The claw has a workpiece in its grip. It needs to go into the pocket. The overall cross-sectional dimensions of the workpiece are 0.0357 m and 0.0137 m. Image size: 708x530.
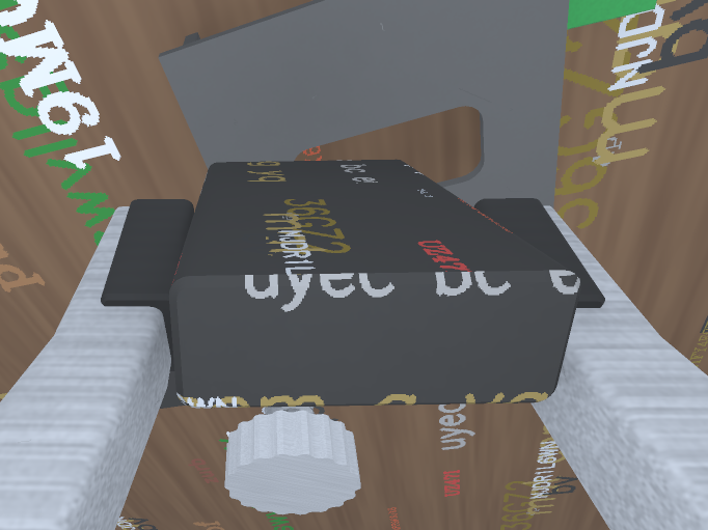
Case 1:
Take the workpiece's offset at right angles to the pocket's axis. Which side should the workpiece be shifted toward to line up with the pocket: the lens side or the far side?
the far side
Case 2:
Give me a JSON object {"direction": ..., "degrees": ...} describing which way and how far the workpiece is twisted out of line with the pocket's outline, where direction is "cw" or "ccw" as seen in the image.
{"direction": "cw", "degrees": 18}
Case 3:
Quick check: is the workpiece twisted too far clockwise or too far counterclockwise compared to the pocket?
clockwise
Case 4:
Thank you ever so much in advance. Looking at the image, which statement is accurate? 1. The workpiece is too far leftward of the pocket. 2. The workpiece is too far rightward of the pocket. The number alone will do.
1
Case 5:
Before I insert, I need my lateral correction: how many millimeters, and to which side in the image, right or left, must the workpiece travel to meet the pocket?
17 mm, right
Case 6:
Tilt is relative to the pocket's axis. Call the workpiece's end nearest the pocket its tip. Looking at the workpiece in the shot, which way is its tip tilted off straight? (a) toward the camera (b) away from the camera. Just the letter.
b
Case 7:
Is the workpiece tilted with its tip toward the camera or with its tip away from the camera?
It's tilted 19° with its tip away from the camera.
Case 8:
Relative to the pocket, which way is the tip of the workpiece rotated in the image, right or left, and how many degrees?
Left, 8 degrees
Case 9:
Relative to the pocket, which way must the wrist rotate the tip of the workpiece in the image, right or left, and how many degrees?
Right, 8 degrees
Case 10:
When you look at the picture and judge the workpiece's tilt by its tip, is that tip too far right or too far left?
The tip is too far left.
